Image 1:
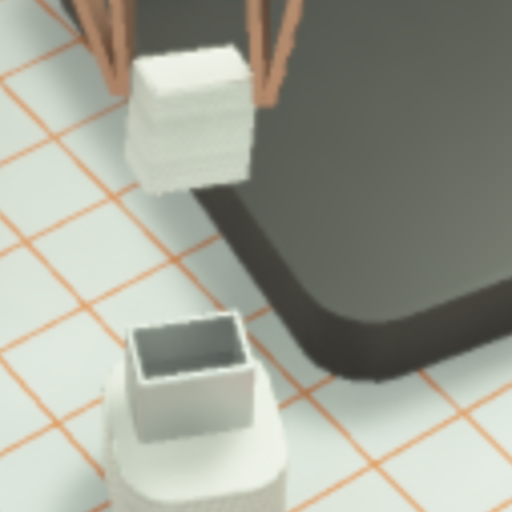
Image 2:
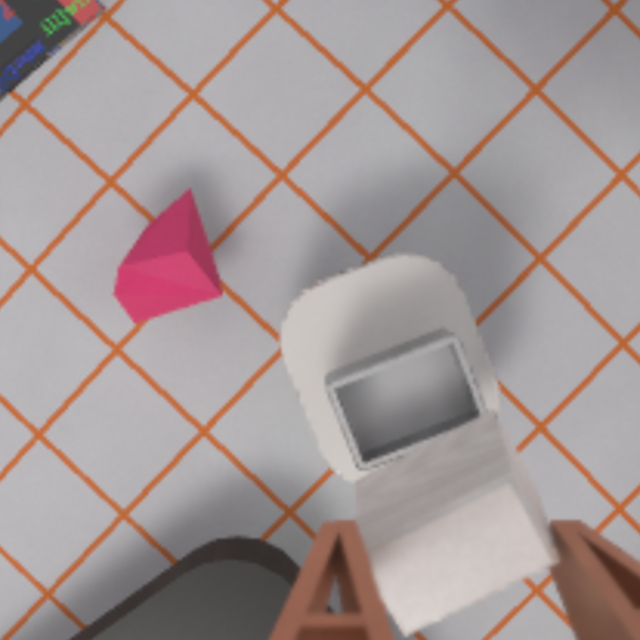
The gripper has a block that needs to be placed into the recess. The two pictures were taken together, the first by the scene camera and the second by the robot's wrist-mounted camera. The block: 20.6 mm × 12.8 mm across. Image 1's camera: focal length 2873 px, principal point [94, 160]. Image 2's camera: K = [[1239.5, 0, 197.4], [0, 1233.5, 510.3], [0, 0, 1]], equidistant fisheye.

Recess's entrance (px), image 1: [189, 346]
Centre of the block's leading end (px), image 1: [185, 171]
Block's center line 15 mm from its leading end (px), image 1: [191, 107]
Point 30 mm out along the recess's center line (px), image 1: [190, 248]
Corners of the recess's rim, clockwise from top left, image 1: [131, 329], [234, 314], [248, 364], [143, 380]
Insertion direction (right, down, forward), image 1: [0.02, 0.70, 0.72]
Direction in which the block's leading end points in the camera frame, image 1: [-0.06, 0.82, 0.57]
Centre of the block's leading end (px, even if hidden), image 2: [447, 482]
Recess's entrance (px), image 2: [408, 403]
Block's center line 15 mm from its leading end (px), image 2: [453, 527]
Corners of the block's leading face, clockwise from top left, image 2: [363, 480], [491, 414], [529, 484], [404, 547]
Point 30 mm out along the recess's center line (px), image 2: [422, 427]
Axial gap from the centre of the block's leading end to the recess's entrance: 46.1 mm
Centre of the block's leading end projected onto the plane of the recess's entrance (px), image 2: [420, 434]
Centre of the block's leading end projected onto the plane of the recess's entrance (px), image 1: [184, 326]
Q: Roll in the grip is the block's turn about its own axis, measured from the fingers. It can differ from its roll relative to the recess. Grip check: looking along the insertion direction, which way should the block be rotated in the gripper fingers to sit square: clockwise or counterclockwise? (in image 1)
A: Clockwise
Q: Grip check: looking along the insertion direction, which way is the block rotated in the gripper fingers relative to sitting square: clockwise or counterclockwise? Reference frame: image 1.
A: Counterclockwise
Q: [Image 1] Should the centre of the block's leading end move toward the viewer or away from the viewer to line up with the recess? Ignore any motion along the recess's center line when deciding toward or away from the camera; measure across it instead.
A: Toward
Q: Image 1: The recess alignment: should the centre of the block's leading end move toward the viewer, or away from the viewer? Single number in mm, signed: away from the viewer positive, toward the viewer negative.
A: -5.5
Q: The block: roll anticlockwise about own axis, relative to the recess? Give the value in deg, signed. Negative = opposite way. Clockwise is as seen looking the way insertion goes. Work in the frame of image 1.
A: 8
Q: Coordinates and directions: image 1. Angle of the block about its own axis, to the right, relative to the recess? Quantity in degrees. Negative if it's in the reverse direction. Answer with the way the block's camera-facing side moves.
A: 8
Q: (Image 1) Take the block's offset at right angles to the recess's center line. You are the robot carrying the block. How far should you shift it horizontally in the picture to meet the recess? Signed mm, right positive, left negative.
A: +1.1 mm
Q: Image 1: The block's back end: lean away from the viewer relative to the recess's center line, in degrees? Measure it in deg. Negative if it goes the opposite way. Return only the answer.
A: 11
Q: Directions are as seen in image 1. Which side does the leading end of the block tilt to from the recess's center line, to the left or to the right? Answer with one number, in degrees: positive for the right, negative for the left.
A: -4
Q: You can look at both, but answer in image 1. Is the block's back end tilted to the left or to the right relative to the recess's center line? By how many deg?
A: 4° right
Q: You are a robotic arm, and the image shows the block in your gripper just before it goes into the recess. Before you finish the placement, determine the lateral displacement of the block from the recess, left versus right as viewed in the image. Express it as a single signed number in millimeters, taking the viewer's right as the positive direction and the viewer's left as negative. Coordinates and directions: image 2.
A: +2.1 mm
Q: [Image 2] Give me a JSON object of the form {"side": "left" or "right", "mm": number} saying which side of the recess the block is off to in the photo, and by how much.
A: {"side": "right", "mm": 2.1}
